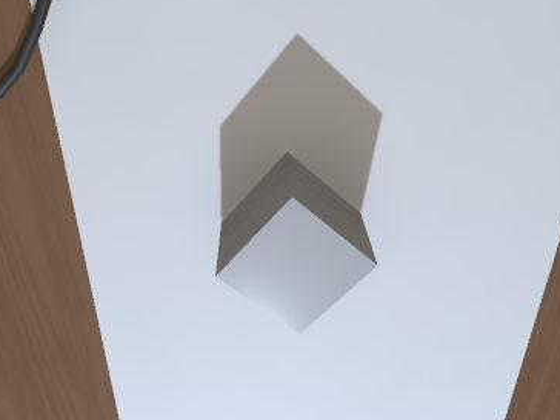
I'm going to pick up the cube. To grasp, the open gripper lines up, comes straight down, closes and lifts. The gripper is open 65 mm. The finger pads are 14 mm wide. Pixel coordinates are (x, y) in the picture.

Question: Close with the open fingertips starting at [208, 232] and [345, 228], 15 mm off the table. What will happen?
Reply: A finger hits the cube on the way in.
